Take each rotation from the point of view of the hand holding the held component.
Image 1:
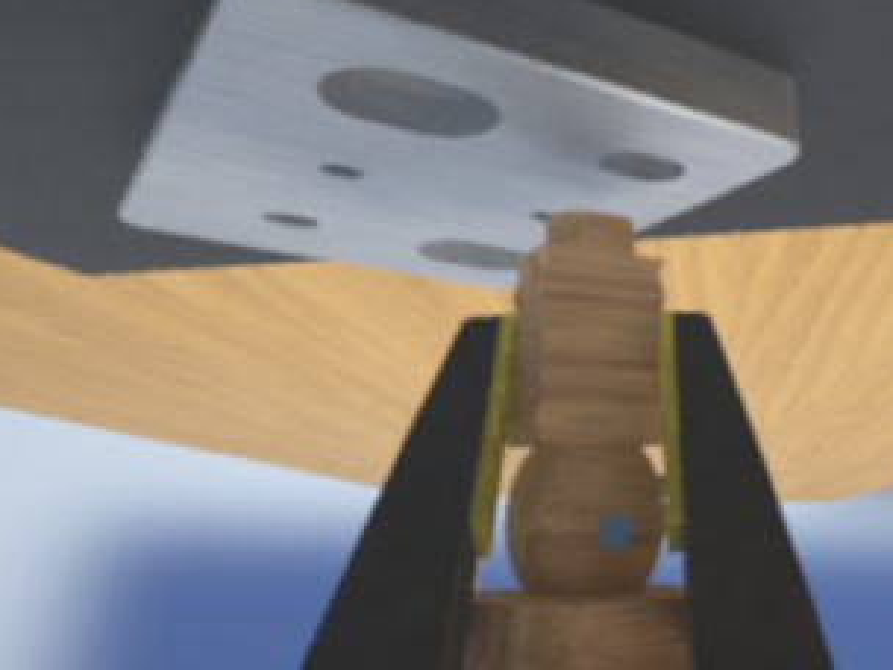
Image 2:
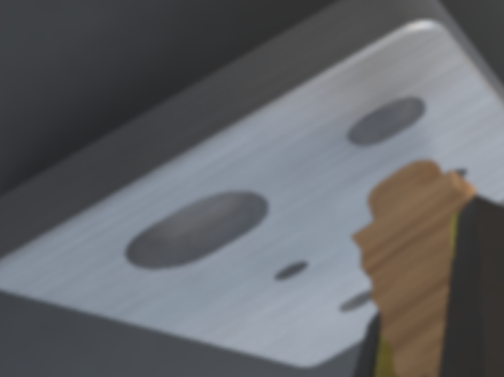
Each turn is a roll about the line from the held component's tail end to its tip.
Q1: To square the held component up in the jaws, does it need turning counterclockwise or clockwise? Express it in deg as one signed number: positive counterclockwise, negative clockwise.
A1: +31
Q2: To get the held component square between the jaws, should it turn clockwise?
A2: No
